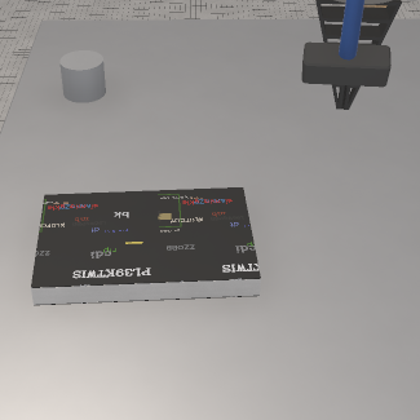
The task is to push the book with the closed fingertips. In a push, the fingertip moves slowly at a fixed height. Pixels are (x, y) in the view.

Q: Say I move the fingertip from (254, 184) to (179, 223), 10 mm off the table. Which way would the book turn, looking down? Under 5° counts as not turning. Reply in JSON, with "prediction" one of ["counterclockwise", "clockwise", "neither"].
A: {"prediction": "clockwise"}
